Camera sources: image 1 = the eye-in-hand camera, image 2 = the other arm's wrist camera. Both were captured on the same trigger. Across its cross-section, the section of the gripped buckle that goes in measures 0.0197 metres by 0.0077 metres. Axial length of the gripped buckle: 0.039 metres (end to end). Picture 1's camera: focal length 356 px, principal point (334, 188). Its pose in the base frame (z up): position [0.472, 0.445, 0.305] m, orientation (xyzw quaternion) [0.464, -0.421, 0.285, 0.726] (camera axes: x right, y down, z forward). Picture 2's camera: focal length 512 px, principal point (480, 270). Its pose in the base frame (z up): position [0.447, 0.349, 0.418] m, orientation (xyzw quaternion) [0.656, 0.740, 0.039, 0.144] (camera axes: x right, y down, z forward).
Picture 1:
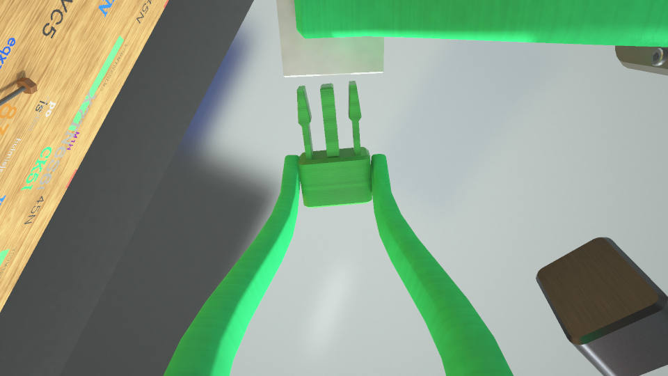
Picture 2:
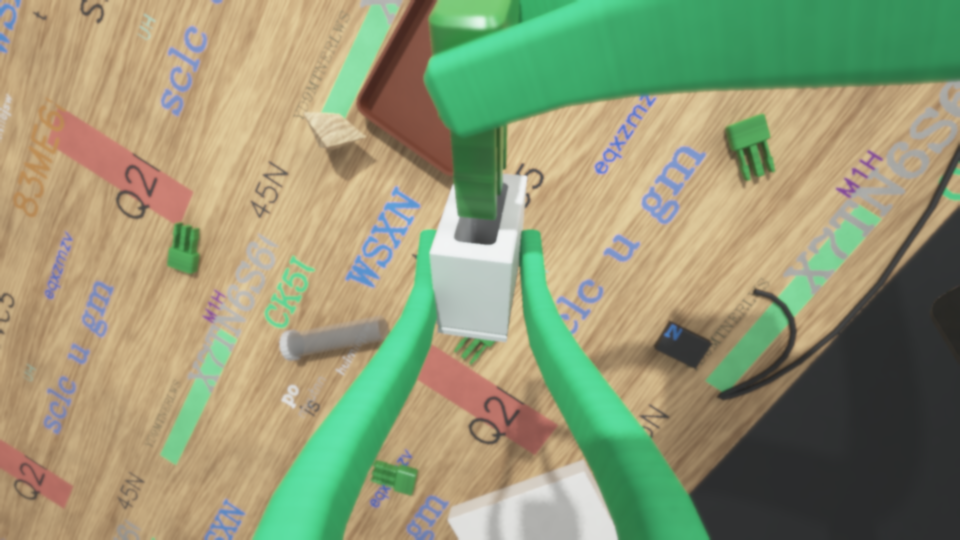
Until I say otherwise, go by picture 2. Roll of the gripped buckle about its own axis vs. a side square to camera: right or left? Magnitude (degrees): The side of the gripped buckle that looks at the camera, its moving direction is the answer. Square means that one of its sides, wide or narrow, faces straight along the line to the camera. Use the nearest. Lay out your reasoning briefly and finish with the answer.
Across its leading end, its midline runs from (464, 187) to (501, 190)
Square to the camera, that would run from (464, 189) to (501, 188)
So it's rolled about 10° left
Answer: 10° left

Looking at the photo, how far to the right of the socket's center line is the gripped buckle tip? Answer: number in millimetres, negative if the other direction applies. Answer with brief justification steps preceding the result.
Leading end at (483, 189), socket at (482, 210)
Gap along the axis ≈ 3.8 mm
Pushed straight in, it lands at (483, 203)
Its miss has a component of 0.8 px right
Scale that way ≈ 4.74 px/mm
Offset = 0.8 / 4.74 = 0.2 mm
Answer: +0.2

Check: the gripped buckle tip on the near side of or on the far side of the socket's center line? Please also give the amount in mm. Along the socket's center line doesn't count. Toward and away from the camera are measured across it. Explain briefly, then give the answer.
Picture 2: leading end at (483, 189), socket at (482, 210)
Picture 1: leading end at (326, 85), socket at (333, 72)
Let g be the gap along the axis, d the offset away from picture 2's camera, and s the offset to the right in picture 2
s ≈ 0.2 mm
In picture 2 it looks 4.4 mm out along the axis: 0.77 g + 0.64 d = 4.4
In picture 1 it looks -2.2 mm across the axis (right is positive): -0.99 d - 0.17 s = -2.2
Solving: g = 3.9 mm, d = 2.2 mm
Answer: 2.2 mm to the far side

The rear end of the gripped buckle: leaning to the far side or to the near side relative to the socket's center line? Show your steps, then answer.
Leading end at (483, 189)
30 mm back along its center line: (479, 46)
If it were straight, that would be at (484, 42)
The difference has a component of 3.6 px to the near side
At about 2.56 px/mm, that's 3.6 / 2.56 = 1.4 mm
Its rear end leans asin(1.4 / 30) = 3° that way, so its leading end points to the far side
Answer: near side
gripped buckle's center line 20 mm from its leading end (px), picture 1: (332, 147)
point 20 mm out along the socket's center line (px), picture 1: (336, 137)
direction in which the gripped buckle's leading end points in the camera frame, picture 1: [-0.09, -0.90, -0.42]
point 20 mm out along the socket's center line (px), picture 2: (482, 124)
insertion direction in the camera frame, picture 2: [0.00, 0.69, 0.72]
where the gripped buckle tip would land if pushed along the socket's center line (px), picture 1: (326, 72)

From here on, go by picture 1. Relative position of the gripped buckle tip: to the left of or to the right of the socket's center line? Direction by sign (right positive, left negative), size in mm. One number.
-2.2

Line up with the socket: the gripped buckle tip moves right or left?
right
